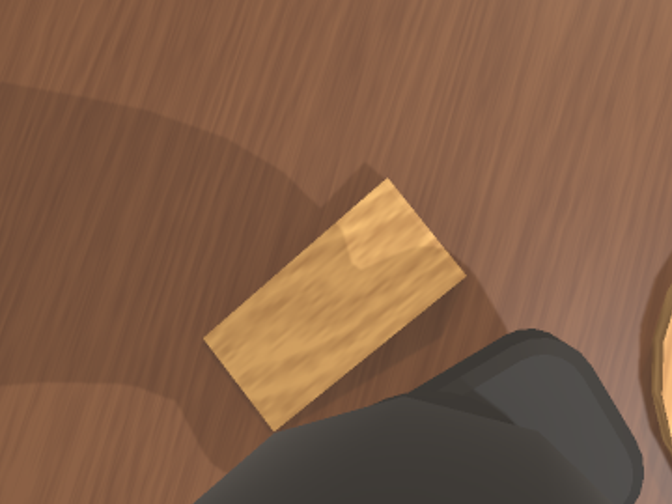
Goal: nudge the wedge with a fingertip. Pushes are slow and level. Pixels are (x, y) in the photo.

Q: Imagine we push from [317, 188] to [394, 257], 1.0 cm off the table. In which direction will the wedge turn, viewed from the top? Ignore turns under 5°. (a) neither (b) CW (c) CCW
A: b
